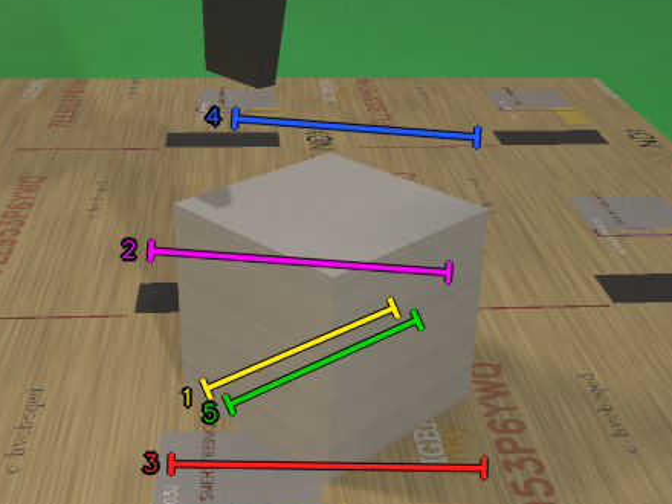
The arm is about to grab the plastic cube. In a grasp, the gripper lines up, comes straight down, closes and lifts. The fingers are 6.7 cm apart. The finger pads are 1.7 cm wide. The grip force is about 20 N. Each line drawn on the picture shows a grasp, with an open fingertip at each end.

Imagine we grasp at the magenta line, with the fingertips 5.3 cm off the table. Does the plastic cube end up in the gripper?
No
